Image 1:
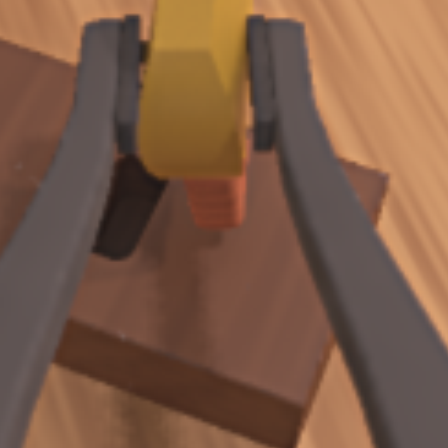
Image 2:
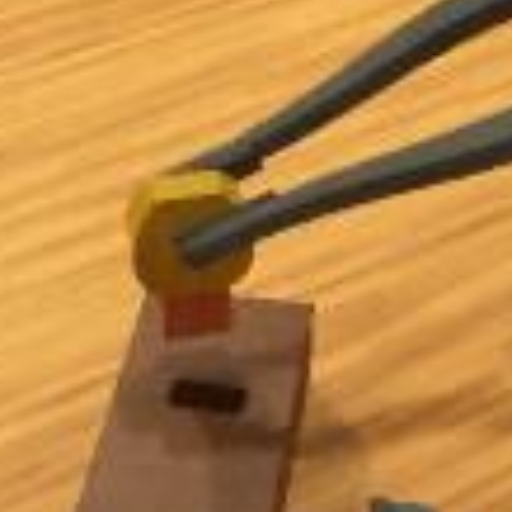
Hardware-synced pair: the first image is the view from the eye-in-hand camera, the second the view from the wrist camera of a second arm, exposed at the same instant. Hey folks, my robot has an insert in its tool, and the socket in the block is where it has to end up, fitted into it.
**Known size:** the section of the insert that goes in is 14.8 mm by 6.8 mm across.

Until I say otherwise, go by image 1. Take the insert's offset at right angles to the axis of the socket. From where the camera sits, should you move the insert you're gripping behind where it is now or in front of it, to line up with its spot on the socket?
Behind

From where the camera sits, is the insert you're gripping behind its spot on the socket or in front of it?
In front

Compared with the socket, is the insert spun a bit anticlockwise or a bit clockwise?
anticlockwise

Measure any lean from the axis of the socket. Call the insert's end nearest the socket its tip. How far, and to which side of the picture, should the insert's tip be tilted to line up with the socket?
7° to the left

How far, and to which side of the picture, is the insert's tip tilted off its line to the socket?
7° to the right

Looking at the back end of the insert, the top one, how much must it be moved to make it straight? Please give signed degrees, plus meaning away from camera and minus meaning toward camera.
-4°

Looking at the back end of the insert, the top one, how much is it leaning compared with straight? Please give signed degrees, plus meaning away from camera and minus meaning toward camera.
+4°

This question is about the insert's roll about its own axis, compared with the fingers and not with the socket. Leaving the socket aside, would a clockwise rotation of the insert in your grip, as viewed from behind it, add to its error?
Yes

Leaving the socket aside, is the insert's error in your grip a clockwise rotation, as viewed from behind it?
Yes

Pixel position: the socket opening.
[123, 206]

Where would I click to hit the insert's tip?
[221, 184]

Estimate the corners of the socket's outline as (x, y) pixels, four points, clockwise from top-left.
[120, 149], [175, 169], [127, 266], [70, 244]

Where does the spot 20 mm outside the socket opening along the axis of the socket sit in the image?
[115, 133]

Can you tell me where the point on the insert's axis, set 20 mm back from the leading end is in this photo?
[204, 99]

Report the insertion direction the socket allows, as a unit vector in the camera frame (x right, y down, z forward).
[-0.07, 0.56, 0.83]

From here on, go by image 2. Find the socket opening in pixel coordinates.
[207, 396]

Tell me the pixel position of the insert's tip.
[196, 325]

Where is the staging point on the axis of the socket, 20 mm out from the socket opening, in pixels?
[206, 320]

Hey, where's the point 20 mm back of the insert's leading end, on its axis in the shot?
[191, 255]

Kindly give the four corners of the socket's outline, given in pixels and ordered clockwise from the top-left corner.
[172, 378], [250, 387], [243, 415], [164, 405]

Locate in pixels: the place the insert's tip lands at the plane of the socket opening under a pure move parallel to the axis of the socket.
[197, 353]

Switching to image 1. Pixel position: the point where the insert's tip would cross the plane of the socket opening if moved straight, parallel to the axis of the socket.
[221, 210]

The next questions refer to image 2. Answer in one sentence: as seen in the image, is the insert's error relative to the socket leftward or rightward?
Its error is leftward.
